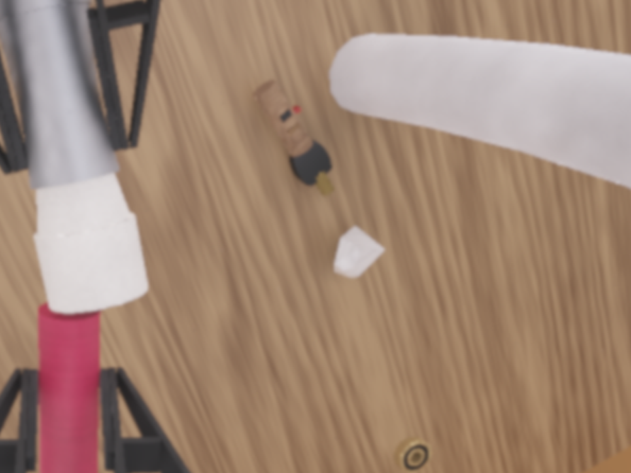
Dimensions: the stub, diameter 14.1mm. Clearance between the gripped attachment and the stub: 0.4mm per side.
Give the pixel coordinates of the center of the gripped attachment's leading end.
(98, 297)

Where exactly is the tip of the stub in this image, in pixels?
(69, 309)

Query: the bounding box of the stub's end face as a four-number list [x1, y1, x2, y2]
[37, 298, 100, 320]

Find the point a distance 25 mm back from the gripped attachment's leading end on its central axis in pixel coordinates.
(76, 185)

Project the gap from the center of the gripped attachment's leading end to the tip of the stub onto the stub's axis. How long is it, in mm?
2.6 mm

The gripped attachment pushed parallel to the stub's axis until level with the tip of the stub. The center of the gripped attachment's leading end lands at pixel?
(98, 309)

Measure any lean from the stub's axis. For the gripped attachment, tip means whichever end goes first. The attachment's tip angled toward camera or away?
toward

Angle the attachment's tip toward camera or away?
away

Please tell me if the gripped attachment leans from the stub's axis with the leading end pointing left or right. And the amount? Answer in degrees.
12° right

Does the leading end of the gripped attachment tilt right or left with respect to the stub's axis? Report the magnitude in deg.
12° right

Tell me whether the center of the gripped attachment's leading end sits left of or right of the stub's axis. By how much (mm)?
6.6 mm right

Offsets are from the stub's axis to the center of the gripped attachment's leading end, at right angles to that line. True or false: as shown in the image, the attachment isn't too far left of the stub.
True
